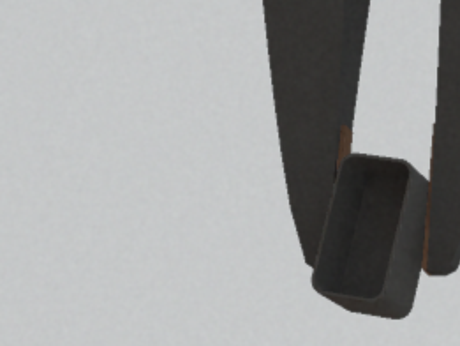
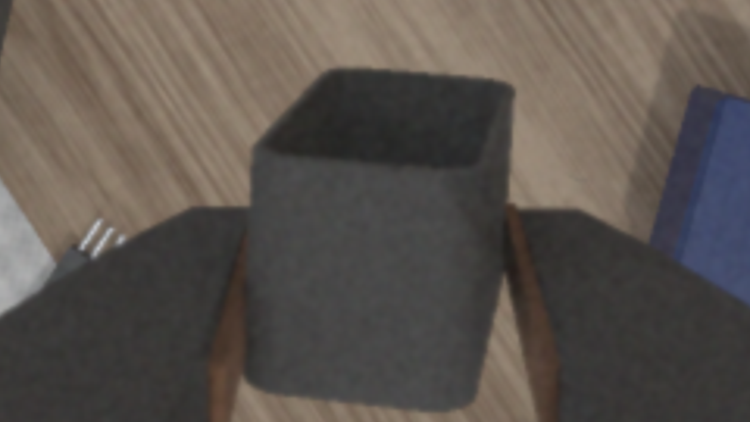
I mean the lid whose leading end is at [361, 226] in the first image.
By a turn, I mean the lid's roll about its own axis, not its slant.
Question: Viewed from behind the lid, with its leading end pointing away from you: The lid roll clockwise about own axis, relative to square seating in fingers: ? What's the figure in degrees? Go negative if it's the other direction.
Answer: -9

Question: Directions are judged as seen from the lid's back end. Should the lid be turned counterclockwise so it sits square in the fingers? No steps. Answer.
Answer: No

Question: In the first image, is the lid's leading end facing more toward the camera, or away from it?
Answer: Toward

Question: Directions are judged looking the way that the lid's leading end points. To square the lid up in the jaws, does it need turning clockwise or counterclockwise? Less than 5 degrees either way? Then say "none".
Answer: Clockwise

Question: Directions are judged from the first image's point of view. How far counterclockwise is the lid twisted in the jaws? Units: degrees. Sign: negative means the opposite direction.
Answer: -9
